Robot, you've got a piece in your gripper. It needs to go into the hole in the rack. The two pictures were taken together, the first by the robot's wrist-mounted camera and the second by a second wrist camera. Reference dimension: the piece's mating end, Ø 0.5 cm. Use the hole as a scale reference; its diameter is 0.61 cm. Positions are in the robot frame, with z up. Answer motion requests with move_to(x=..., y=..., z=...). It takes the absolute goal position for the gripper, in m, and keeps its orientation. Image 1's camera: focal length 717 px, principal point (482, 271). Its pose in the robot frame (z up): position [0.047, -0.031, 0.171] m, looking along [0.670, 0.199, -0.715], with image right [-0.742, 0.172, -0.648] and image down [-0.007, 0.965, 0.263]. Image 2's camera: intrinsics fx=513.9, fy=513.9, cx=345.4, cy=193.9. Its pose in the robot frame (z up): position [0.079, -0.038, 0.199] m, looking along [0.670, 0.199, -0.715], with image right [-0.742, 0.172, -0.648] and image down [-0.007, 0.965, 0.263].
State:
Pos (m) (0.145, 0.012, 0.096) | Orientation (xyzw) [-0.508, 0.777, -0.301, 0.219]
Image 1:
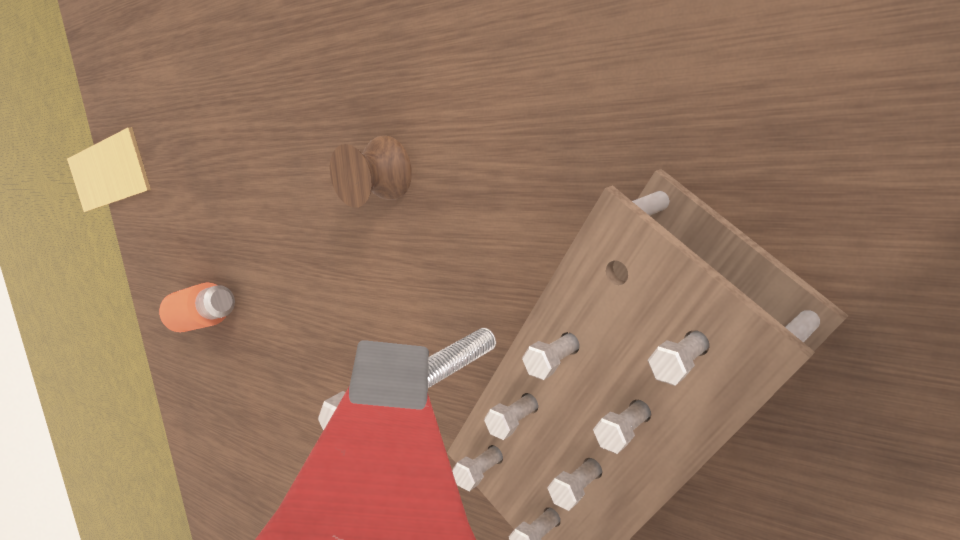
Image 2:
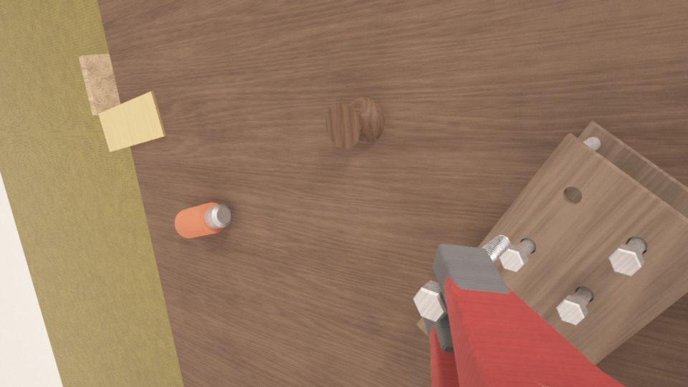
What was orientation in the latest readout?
[-0.508, 0.777, -0.301, 0.219]

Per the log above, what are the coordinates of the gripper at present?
(0.145, 0.012, 0.096)

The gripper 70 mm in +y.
move_to(x=0.145, y=0.082, z=0.096)
